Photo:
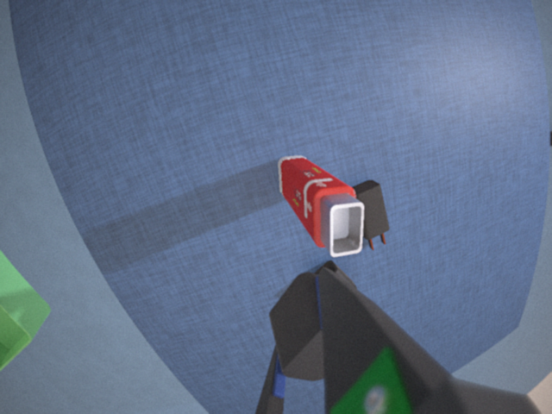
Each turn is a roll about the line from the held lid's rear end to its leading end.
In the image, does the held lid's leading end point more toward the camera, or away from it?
Away

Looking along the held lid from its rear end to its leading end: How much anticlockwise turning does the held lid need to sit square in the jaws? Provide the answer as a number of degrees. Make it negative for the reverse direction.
5

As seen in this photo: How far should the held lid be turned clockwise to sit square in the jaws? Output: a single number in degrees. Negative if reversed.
-5

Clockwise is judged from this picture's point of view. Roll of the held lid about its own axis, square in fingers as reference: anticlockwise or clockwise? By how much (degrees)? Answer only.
5° clockwise
